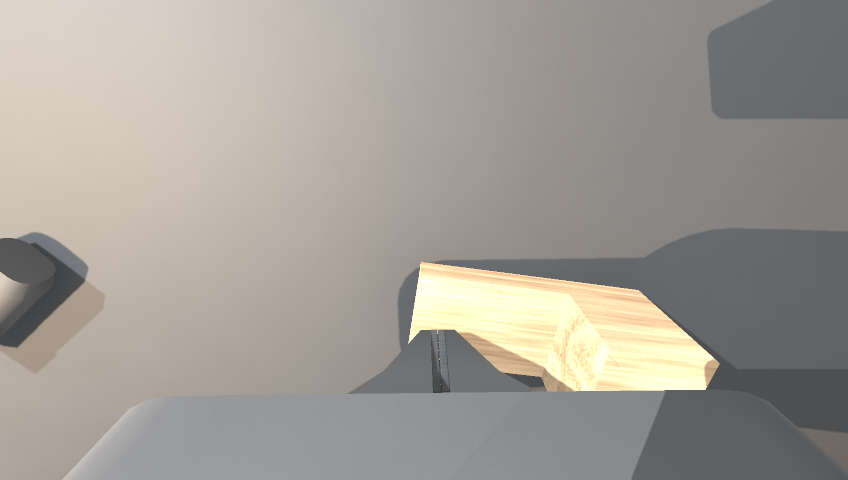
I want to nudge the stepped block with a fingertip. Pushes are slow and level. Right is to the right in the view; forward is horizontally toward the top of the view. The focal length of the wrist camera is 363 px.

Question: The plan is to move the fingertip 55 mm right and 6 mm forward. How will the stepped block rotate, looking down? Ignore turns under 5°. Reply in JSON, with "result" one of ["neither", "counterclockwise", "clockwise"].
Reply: {"result": "clockwise"}
